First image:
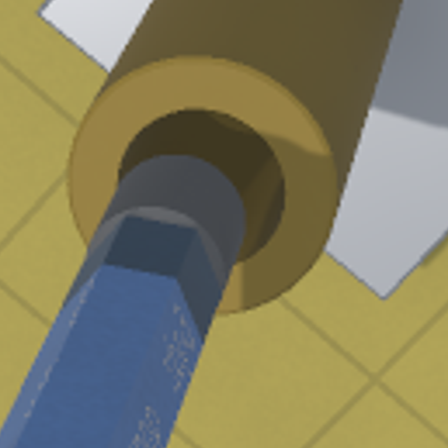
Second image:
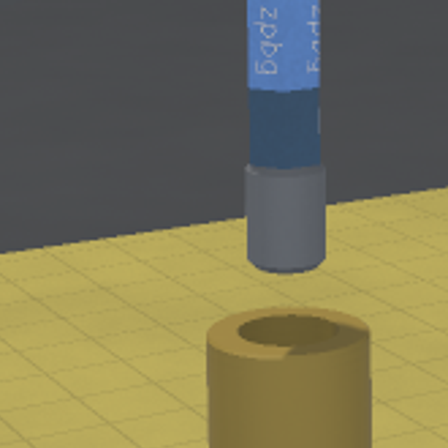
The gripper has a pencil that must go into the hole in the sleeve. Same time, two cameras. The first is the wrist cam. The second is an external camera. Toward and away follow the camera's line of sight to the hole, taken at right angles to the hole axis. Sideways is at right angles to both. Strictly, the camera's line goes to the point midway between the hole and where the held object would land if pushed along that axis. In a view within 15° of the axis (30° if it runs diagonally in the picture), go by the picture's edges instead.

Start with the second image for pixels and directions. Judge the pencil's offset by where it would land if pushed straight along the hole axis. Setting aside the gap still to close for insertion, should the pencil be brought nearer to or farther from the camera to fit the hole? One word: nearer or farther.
nearer

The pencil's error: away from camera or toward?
Away from the camera.

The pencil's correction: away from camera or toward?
Toward the camera.
